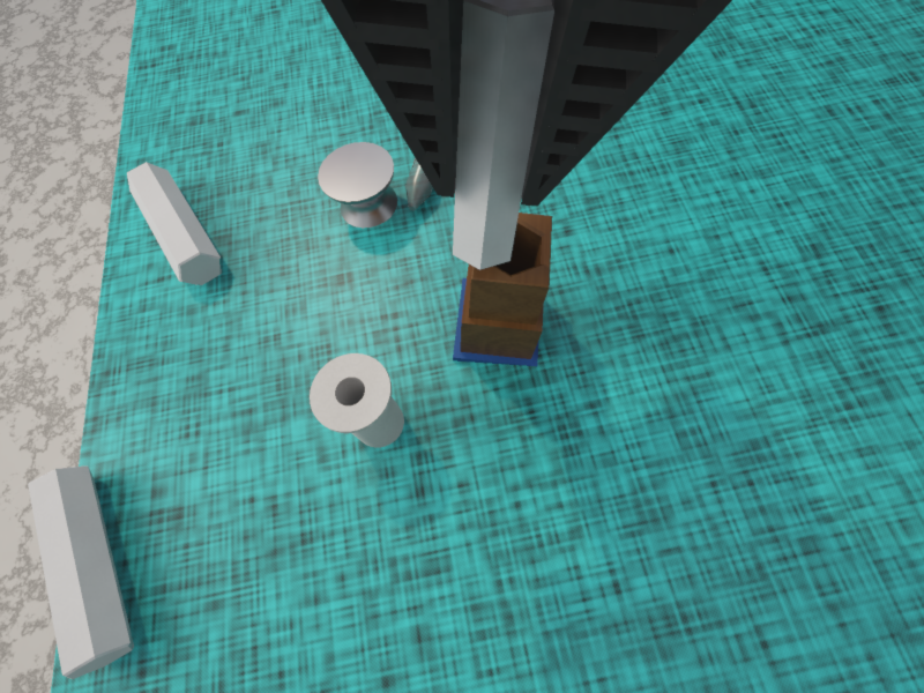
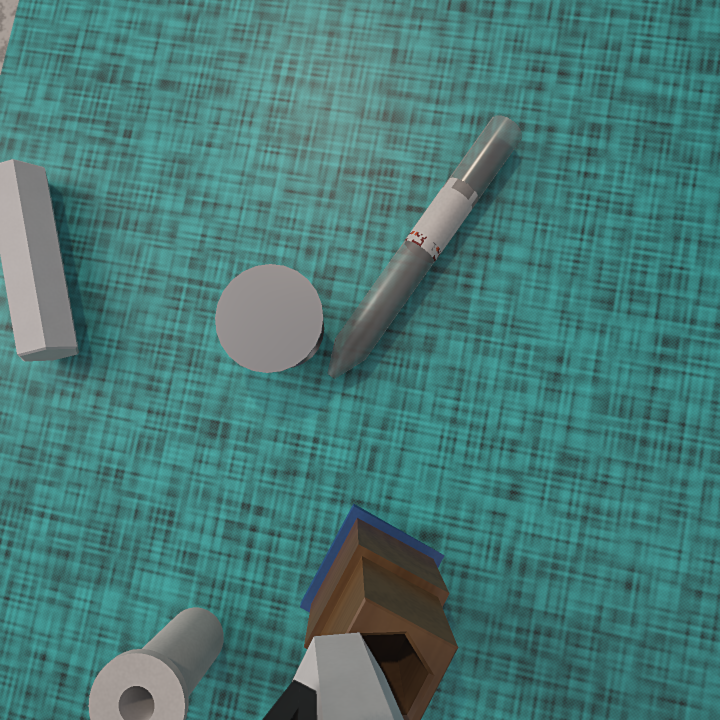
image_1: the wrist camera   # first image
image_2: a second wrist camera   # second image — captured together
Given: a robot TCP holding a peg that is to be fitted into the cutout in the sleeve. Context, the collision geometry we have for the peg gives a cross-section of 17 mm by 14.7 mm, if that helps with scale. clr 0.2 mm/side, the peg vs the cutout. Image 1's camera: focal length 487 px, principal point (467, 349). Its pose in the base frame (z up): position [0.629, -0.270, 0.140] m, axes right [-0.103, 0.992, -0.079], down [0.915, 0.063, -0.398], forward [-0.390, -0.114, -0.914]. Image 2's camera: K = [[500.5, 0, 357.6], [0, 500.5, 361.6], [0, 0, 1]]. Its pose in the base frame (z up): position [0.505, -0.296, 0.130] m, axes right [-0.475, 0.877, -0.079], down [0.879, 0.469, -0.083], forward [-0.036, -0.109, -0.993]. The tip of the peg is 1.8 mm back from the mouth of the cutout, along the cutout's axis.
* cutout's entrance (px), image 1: (513, 245)
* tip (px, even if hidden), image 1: (482, 247)
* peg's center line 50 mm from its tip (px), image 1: (505, 38)
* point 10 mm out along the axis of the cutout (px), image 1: (517, 222)
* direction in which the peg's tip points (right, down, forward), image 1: [-0.06, 0.57, 0.82]
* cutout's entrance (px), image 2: (383, 677)
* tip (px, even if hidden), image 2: (337, 676)
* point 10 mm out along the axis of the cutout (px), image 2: (387, 713)
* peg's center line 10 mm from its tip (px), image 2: (342, 700)
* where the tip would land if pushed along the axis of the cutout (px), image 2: (338, 671)
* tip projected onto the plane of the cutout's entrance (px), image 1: (482, 251)
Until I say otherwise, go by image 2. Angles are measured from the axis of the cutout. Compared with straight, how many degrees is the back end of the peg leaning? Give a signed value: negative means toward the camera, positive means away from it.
-10°
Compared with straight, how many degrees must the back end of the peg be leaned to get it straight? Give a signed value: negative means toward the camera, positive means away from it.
+10°
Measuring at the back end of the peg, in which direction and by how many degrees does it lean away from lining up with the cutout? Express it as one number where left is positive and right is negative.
-6°
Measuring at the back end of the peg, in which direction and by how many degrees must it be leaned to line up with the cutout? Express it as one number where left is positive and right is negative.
+6°
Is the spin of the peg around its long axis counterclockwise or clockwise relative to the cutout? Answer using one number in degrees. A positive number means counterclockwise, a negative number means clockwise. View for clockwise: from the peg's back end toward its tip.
0
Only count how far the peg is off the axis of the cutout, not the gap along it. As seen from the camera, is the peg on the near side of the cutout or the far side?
near
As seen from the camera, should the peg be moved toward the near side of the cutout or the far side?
far
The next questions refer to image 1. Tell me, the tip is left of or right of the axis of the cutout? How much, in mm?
left, 8.0 mm
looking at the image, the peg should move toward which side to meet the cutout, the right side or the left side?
the right side
